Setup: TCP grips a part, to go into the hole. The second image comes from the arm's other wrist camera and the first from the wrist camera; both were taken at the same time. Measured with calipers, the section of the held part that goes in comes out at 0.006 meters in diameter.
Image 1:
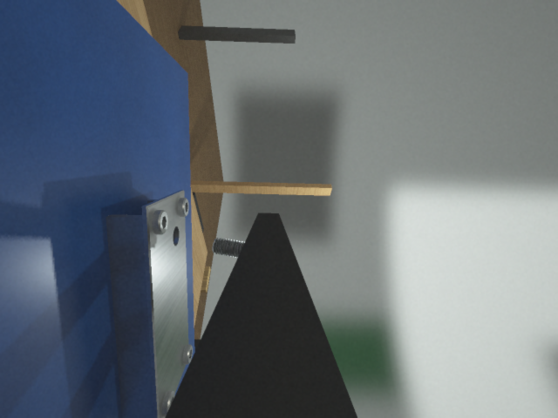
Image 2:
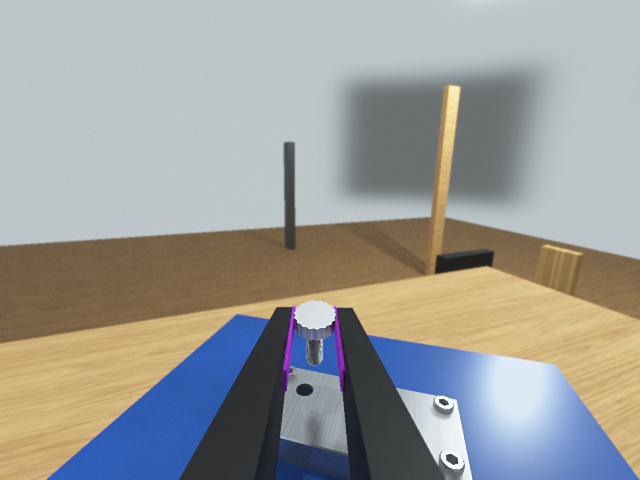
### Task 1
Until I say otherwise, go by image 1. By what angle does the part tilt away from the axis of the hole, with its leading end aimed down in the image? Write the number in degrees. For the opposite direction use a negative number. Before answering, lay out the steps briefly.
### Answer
Leading end at [215, 245]
10 mm back along its center line: [242, 250]
If it were straight, that would be at [244, 246]
The difference has a component of 4.1 px down in the image
At about 2.9 px/mm, that's 4.1 / 2.9 = 1.4 mm
Its tail end leans asin(1.4 / 10) = 8° that way, so its leading end points up in the image
=> -8

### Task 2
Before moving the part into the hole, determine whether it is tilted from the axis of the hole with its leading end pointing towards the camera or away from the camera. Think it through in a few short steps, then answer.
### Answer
If it were straight, the part would be seen about 80° from end-on
It's seen about 69° from end-on
Its tail end leans 80 - 69 = 11° towards the camera, so its leading end points away from the camera
=> Away

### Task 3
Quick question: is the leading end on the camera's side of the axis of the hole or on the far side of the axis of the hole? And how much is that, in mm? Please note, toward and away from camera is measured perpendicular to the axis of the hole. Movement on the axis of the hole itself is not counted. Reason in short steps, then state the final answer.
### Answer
Image 1: leading end at [215, 245], hole at [176, 236]
Image 2: leading end at [314, 359], hole at [304, 389]
Let g be the gap along the axis, d the offset away from image 1's camera, and s the offset downward in image 1
s ≈ 2.9 mm
In image 1 it looks 13.3 mm out along the axis: 0.96 g + 0.29 d = 13.3
In image 2 it looks 3.6 mm across the axis (right is positive): 0.59 d + 0.81 s = 3.6
Solving: g = 13.2 mm, d = 2.1 mm
=> Far side, 2.1 mm

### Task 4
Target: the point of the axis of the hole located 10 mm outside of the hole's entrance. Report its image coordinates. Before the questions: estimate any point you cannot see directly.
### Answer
[205, 236]

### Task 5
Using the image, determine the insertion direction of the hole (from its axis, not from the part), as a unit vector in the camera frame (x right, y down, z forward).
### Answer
[-1.00, -0.02, -0.02]

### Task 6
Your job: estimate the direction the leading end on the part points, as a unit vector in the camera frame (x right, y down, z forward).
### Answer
[-0.97, -0.14, 0.20]

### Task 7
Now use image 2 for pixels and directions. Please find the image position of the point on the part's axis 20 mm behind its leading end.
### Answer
[315, 319]

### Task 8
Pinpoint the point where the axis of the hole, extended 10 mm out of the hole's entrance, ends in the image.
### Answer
[304, 367]

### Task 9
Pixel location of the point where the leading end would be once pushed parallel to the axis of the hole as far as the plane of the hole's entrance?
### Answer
[314, 389]

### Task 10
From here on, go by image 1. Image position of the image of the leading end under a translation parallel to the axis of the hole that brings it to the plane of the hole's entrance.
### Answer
[177, 244]
